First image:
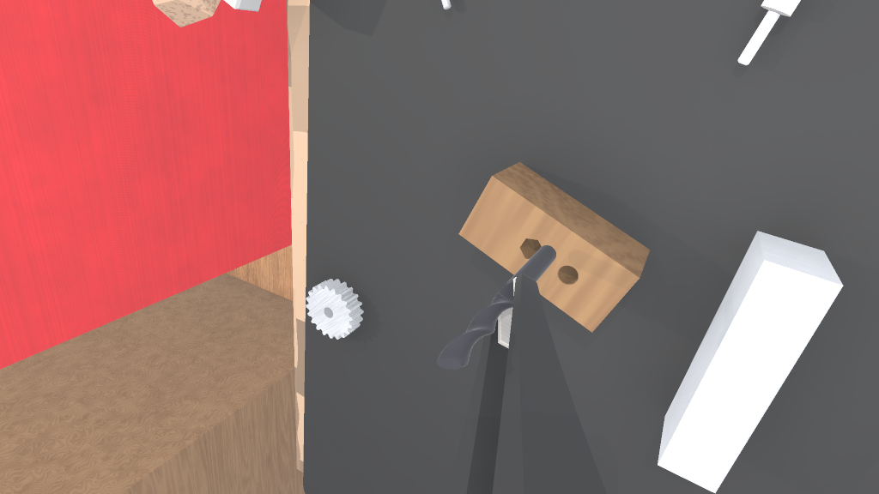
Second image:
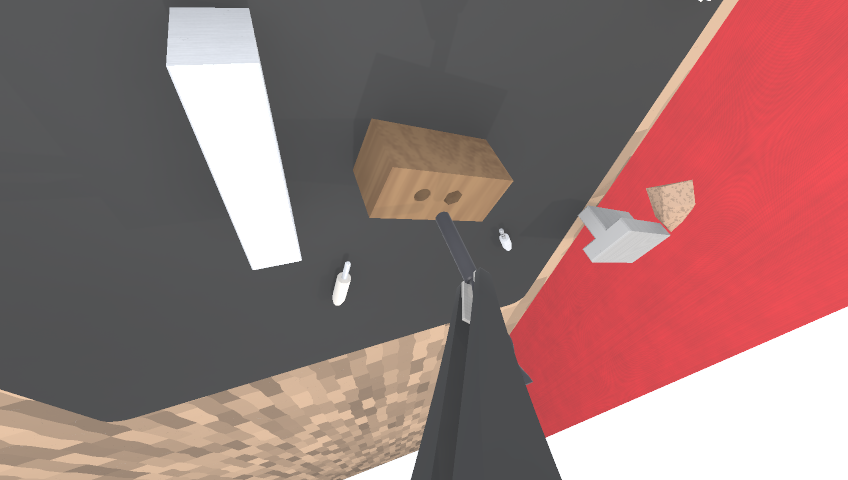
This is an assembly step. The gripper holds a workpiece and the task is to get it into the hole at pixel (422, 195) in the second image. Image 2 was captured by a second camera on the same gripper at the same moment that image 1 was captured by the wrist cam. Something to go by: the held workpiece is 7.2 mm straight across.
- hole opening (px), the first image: [567, 275]
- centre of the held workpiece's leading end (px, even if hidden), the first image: [547, 253]
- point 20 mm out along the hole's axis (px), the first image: [554, 294]
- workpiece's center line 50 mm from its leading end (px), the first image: [500, 305]
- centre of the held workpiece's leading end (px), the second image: [441, 215]
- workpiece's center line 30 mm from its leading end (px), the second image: [465, 265]
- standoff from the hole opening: 6.8 mm
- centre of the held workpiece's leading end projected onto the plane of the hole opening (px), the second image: [436, 205]
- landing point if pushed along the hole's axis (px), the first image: [552, 247]
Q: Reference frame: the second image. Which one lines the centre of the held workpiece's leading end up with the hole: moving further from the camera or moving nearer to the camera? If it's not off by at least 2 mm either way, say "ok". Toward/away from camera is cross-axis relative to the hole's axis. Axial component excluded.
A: nearer
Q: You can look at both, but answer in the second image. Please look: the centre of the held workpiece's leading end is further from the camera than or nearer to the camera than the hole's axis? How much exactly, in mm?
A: further, 12.1 mm
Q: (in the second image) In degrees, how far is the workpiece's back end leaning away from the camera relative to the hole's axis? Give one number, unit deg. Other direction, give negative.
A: 0
